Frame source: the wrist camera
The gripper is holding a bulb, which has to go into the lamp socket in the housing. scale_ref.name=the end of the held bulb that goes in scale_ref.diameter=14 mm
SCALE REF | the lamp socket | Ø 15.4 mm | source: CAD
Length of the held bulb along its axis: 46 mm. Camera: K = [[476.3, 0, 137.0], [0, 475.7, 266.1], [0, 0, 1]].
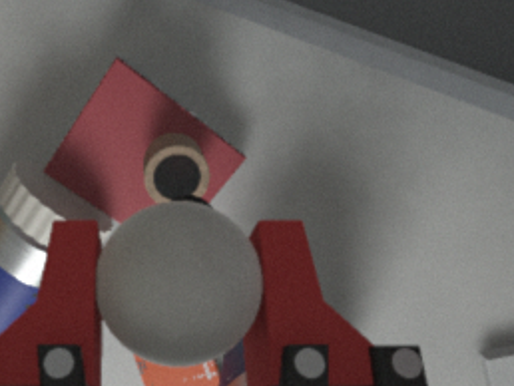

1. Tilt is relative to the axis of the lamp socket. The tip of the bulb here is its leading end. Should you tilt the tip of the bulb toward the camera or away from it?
toward
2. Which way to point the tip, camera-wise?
Toward the camera.
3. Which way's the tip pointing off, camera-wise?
Away from the camera.
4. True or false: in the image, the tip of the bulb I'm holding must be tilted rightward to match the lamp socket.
False
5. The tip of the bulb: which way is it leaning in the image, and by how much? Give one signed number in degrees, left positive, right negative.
-9°
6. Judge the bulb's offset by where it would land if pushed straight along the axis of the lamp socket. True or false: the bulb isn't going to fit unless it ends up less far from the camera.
False
